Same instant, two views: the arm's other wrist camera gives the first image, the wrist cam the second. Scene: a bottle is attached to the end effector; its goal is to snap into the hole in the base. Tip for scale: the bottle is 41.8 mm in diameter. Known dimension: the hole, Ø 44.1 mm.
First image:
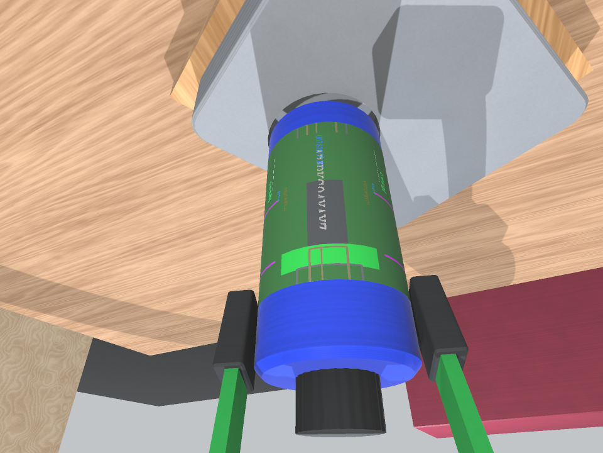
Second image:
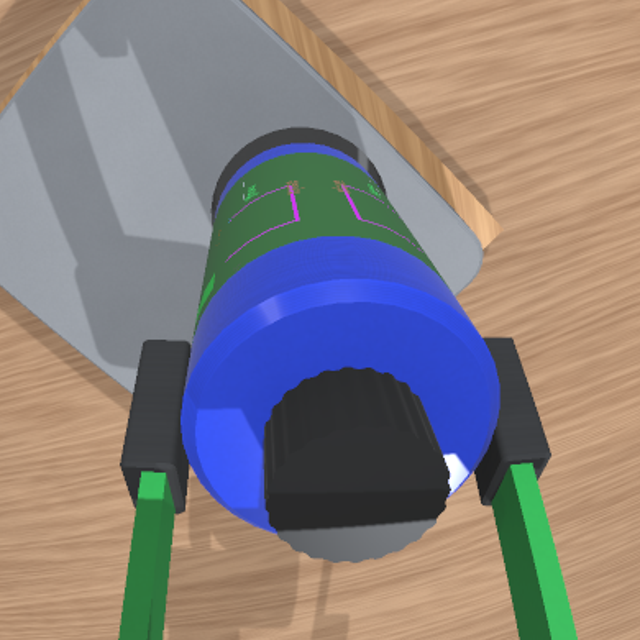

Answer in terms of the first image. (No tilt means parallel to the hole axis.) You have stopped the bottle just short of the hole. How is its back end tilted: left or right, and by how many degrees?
Left, 1.8°
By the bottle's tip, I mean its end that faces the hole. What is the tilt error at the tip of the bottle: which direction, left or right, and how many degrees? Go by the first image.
Right, 1.8°
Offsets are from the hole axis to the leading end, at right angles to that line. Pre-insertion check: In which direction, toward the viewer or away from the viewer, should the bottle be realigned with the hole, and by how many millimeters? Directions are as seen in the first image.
Away from the viewer, 1.7 mm
